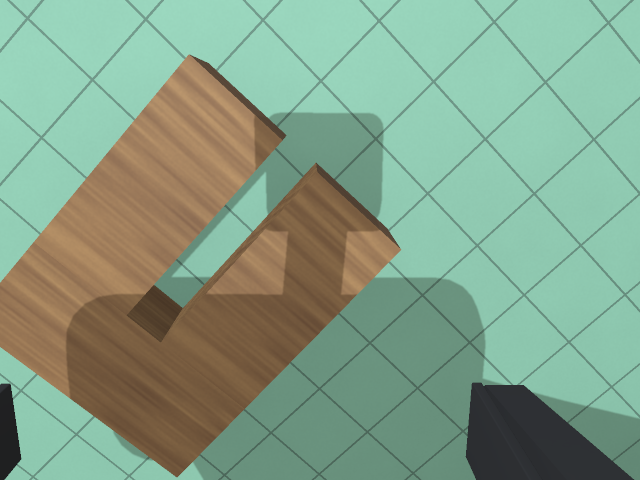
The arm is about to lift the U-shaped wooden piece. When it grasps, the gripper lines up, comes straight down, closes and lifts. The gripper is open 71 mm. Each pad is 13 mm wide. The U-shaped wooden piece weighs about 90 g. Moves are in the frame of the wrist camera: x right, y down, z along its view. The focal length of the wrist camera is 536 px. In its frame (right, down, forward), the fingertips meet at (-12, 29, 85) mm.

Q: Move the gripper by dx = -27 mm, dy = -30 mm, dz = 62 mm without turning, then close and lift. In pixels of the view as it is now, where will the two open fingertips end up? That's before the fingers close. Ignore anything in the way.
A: (45, 234) and (306, 234)

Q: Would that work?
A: No.

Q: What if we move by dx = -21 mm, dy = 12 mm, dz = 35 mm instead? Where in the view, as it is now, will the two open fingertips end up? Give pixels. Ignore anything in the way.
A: (13, 422) and (332, 421)

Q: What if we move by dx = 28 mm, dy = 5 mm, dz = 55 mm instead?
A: (246, 370) and (518, 369)

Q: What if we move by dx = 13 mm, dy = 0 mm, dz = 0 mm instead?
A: (97, 421) and (547, 419)

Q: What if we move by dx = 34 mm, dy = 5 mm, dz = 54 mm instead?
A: (267, 370) and (540, 369)
